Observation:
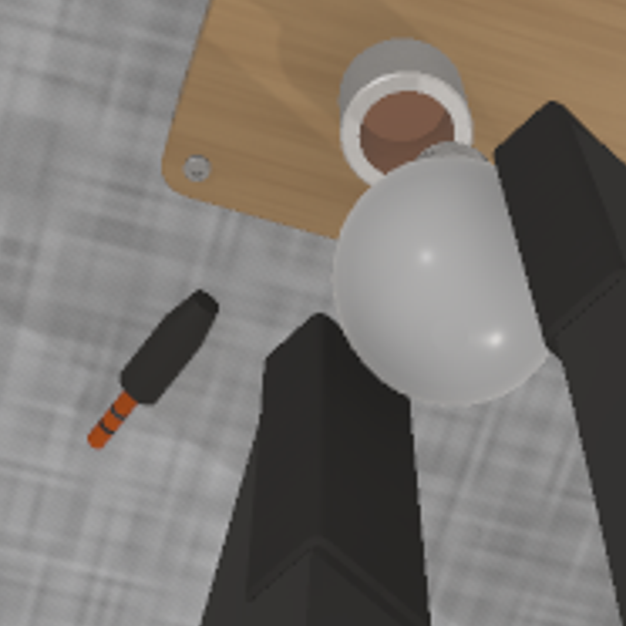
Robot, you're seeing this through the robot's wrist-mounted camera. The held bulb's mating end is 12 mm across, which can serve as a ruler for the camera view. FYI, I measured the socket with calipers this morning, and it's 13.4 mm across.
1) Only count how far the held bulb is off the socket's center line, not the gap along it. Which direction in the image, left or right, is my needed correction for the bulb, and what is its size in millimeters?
Left, 4.9 mm
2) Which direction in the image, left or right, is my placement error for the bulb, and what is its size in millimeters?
Right, 4.9 mm
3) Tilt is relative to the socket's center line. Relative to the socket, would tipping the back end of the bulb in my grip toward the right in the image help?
Yes
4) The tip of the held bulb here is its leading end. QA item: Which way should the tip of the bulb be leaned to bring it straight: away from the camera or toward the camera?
The tip should be leaned 7° toward the camera.
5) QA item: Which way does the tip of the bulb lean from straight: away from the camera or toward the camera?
The tip leans 7° away from the camera.
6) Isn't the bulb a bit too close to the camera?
No
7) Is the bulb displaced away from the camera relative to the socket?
Yes
